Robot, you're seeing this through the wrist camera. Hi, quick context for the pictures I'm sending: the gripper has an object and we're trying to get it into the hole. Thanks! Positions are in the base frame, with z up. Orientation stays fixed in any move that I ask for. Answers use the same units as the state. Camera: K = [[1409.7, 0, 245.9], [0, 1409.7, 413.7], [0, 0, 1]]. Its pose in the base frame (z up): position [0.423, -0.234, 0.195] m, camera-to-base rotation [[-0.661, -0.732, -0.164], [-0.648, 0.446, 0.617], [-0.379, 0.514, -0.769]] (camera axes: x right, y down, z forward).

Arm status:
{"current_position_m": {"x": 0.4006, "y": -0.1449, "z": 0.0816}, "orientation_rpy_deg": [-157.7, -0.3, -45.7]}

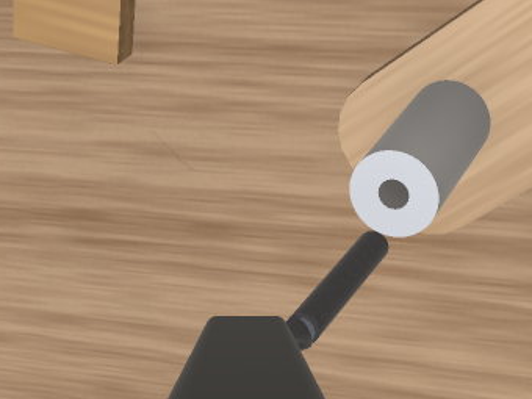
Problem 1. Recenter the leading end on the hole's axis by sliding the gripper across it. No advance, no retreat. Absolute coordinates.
{"x": 0.4026, "y": -0.1451, "z": 0.0816}

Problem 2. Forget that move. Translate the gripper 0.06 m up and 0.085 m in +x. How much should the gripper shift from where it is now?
{"x": 0.0850, "y": 0.0000, "z": 0.0600}
